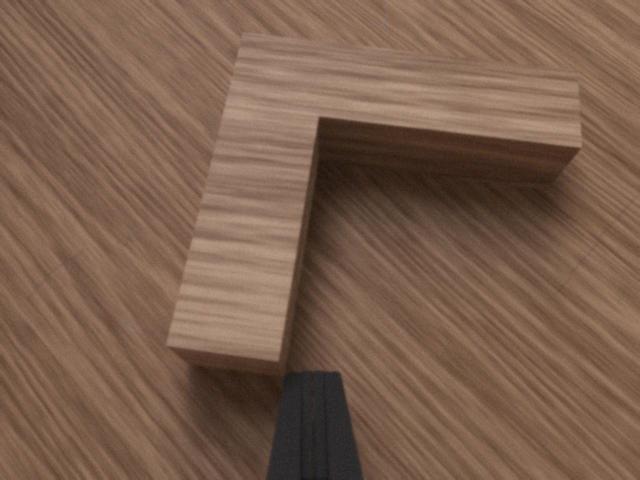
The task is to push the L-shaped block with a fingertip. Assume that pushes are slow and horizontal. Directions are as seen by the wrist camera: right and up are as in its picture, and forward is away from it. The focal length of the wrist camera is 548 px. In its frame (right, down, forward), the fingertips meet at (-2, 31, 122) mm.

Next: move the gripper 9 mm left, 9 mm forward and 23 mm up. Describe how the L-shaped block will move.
It slides, and turns clockwise by about 10° (seen from above).
